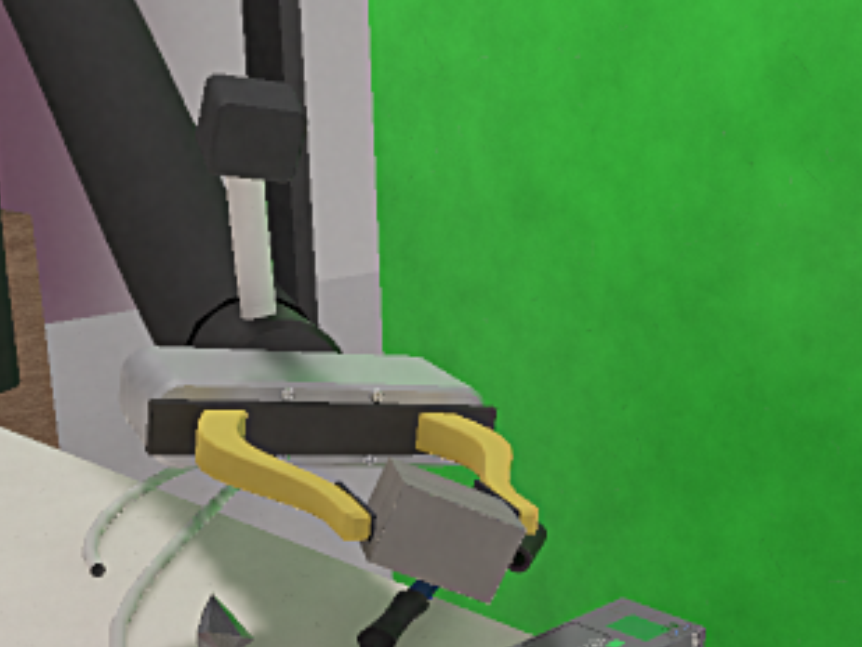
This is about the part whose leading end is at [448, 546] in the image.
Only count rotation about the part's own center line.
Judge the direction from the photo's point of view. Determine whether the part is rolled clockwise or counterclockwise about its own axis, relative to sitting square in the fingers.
Clockwise
